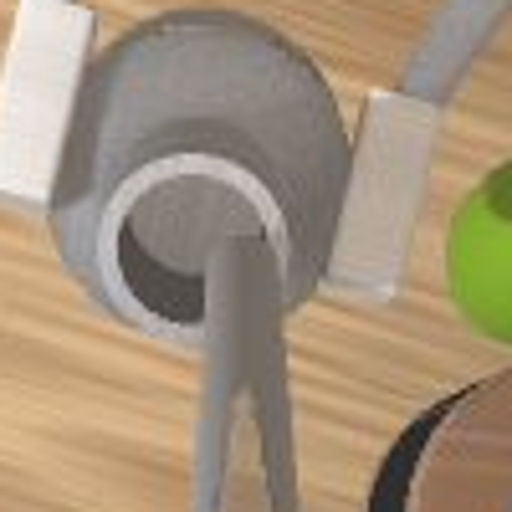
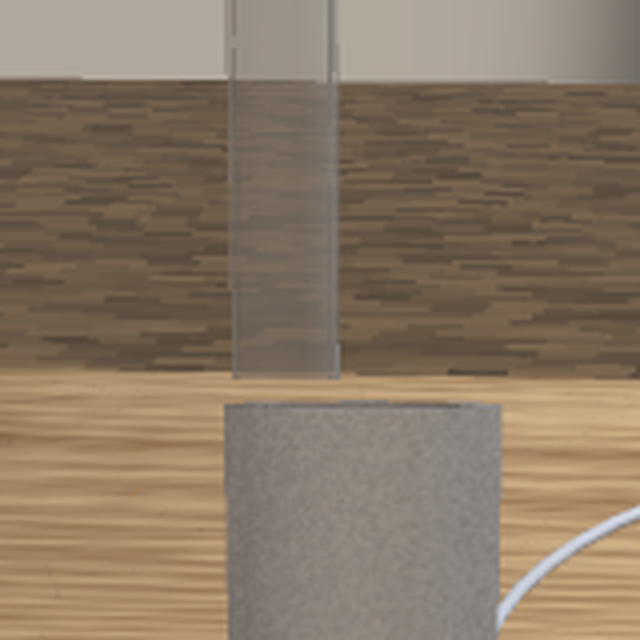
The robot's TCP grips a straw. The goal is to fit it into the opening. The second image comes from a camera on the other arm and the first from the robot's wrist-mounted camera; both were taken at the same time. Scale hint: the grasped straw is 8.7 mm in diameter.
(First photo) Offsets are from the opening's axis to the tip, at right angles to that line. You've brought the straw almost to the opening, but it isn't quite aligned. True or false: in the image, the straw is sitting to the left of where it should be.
False
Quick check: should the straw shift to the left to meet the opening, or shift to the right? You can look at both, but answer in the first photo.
It should shift to the left.
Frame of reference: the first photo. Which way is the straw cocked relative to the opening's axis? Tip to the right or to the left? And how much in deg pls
0 deg
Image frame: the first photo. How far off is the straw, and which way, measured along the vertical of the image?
2.1 mm toward the bottom
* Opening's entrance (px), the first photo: [193, 250]
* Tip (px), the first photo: [243, 271]
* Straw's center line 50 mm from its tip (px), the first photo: [243, 373]
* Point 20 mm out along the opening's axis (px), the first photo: [189, 285]
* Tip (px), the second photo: [285, 379]
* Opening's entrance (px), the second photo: [363, 405]
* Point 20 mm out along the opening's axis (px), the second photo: [363, 145]
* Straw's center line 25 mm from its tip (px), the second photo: [282, 50]
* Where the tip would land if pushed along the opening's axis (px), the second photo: [286, 404]
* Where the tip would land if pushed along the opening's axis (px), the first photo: [243, 267]
